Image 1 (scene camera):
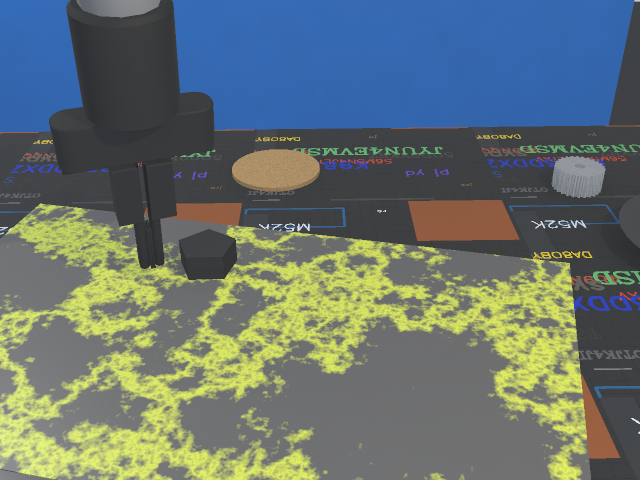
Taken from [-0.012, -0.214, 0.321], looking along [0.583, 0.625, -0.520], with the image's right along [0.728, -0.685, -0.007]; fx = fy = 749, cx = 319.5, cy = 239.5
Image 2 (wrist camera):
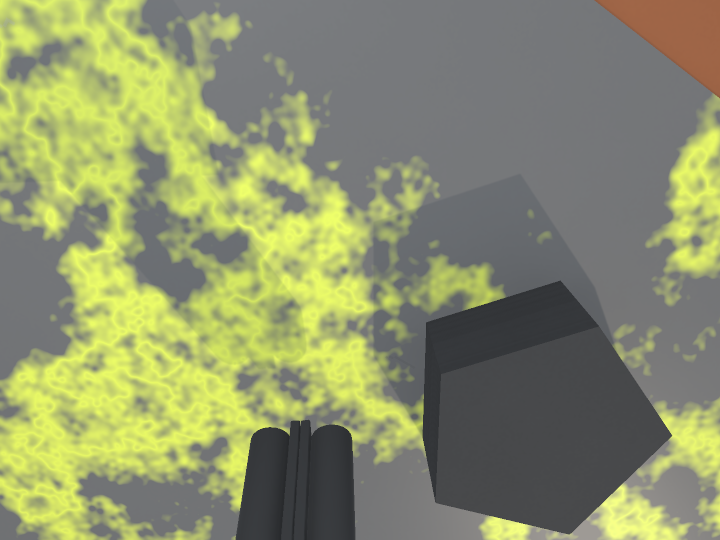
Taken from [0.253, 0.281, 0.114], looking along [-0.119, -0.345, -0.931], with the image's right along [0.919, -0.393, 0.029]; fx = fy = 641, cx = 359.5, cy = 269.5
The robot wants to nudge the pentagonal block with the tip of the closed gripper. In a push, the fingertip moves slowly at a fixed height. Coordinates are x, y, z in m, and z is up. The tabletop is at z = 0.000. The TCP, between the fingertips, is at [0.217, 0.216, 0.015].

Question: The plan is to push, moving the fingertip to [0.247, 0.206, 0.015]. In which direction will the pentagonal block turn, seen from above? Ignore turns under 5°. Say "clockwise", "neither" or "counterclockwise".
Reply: neither
